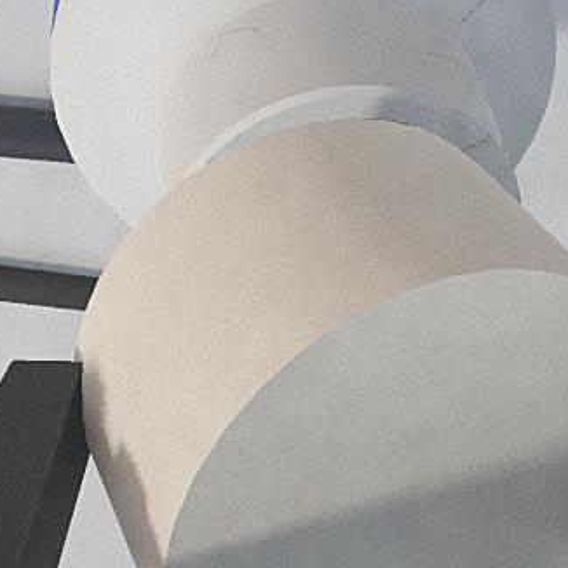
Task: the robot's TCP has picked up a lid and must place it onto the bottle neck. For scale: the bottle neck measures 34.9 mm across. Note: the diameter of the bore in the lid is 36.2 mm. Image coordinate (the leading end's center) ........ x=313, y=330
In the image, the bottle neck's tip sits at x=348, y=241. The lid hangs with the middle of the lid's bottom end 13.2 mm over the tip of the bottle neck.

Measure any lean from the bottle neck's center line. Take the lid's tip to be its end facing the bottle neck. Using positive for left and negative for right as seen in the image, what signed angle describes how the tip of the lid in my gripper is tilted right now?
15.7°

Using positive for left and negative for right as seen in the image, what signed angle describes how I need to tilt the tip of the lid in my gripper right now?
-15.7°

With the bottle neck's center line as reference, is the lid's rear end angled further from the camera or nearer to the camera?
Nearer

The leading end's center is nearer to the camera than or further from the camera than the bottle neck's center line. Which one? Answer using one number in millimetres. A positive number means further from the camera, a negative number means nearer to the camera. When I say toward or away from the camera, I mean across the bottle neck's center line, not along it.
-1.5

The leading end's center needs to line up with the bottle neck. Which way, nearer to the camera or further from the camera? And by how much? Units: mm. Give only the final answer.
1.5 mm further
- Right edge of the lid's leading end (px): x=517, y=251
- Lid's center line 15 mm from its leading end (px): x=380, y=427
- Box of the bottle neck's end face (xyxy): [169, 95, 514, 372]
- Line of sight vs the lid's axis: 39.0°
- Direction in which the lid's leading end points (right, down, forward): [-0.50, -0.36, 0.79]
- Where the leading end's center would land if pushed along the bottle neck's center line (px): x=299, y=239
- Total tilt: 16.4°
